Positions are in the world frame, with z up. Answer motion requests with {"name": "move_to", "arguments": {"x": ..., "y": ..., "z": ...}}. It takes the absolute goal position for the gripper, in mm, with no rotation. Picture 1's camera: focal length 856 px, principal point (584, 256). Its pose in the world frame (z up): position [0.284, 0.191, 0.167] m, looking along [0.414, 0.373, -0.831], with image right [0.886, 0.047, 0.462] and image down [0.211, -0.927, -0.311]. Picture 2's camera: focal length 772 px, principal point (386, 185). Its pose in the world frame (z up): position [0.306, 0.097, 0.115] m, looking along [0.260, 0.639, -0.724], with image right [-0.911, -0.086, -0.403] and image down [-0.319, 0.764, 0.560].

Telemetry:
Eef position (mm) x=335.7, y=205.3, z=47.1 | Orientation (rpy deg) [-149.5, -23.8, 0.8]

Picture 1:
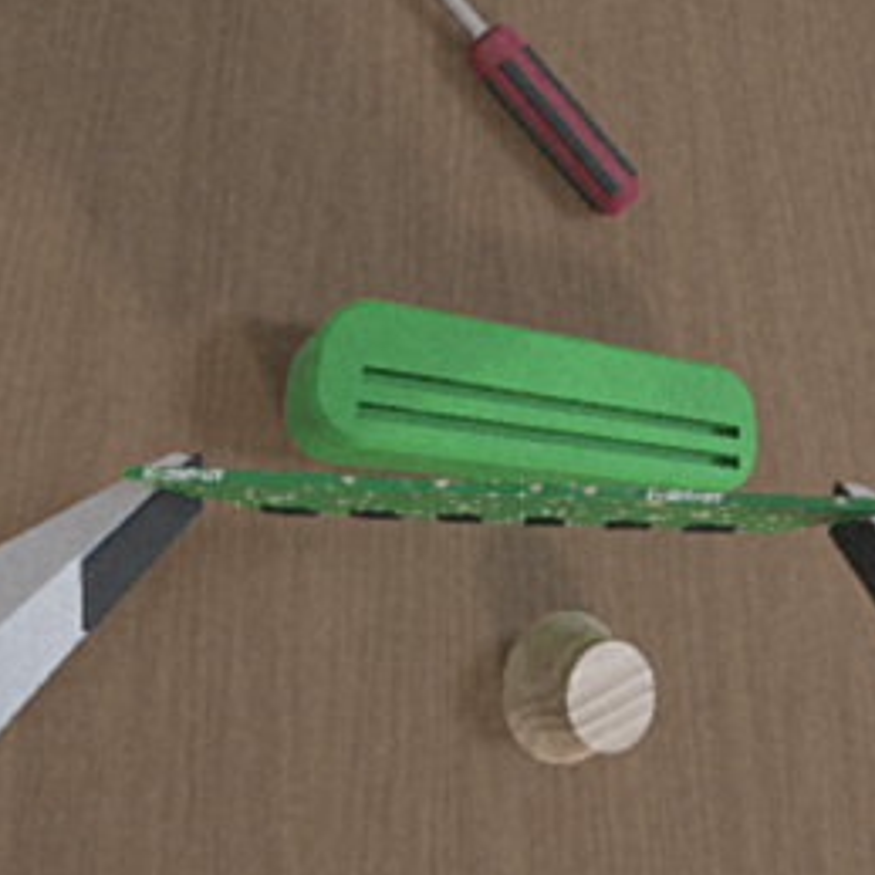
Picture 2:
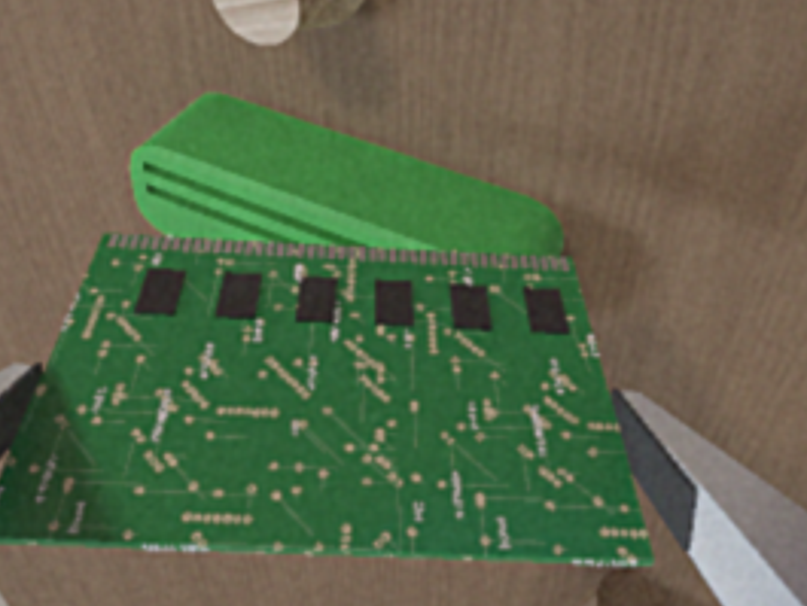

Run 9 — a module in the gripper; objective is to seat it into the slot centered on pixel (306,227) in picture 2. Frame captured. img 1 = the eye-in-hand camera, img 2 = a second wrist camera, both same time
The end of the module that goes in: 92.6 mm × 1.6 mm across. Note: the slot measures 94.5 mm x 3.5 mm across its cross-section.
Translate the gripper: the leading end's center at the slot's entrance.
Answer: {"name": "move_to", "arguments": {"x": 354.0, "y": 225.0, "z": 26.7}}
